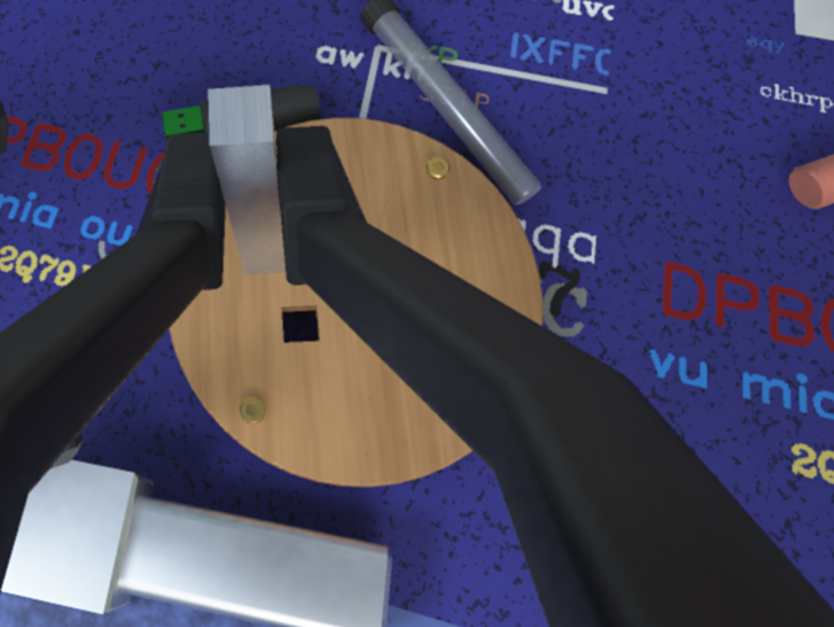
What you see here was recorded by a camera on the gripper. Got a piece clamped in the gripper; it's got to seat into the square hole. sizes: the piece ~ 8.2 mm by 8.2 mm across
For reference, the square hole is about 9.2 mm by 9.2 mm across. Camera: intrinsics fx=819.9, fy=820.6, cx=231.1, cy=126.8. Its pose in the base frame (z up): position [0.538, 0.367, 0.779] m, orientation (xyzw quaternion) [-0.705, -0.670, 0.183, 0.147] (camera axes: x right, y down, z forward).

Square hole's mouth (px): (300, 323)
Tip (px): (264, 253)
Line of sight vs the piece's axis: 17 degrees
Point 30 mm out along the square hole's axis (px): (302, 291)
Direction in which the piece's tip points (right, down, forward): [0.08, 0.42, 0.90]

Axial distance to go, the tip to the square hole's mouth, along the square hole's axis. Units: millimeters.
Unclear from nearly end-on: about 36 to 59 mm. A side view would settle it.
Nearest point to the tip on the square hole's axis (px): (304, 262)
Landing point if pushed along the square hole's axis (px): (269, 316)
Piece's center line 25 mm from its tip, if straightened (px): (260, 208)

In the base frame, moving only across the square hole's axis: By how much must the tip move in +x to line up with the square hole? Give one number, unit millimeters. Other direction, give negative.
2.2

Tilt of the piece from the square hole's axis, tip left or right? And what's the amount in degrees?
1 degree right

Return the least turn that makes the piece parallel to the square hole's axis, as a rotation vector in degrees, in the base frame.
[-1, -2, 0]

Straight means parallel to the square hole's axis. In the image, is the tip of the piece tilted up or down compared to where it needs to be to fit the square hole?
up

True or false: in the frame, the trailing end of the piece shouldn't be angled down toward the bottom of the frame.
True

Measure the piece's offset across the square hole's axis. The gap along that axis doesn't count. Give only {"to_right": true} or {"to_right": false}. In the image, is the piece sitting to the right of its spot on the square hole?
{"to_right": false}

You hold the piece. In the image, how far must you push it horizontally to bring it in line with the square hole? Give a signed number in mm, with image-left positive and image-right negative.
-7.9 mm

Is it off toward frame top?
Yes

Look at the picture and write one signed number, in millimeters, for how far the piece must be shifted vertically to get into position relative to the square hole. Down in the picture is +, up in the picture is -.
+1.9 mm

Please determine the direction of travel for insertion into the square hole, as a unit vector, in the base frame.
[0.00, 0.00, -1.00]

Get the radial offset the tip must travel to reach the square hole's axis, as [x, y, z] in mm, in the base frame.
[2.2, 7.8, 0.0]
